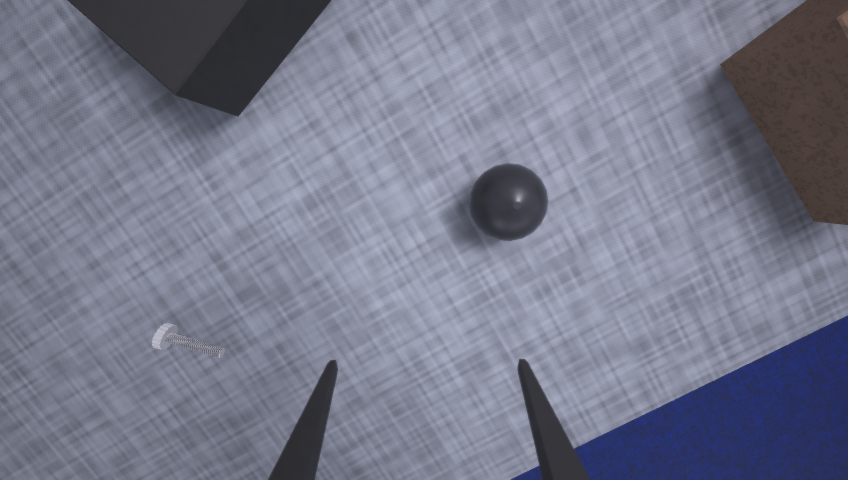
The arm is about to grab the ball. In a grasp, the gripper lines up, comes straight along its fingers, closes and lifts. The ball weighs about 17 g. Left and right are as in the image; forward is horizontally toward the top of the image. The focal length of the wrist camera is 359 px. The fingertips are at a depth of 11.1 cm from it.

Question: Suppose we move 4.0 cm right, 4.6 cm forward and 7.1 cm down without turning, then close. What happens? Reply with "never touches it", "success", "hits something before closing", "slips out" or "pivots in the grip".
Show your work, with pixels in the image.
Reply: Open fingertips: [451, 202] and [567, 201]
Their height above the table: 2.4 cm
Way in: clear.
The fingers overlap it by 1.5 cm from their tips.
Width at the pads: 3.6 cm
Once gripped, the pads press on it about 10° from head-on.
Weight: about 17 g
Center of mass: [507, 202]
The pads can hold that.
Answer: success

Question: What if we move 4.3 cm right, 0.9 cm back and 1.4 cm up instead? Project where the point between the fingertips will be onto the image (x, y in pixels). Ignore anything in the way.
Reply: [583, 422]

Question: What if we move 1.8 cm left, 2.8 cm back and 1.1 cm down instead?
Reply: [375, 422]

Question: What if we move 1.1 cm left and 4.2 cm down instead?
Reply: [402, 313]

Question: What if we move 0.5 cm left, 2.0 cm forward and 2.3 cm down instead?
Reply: [412, 281]

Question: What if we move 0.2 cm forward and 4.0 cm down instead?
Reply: [427, 311]

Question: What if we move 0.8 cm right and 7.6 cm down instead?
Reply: [441, 289]

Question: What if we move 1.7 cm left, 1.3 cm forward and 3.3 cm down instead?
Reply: [384, 290]

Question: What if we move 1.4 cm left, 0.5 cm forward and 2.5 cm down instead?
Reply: [389, 319]
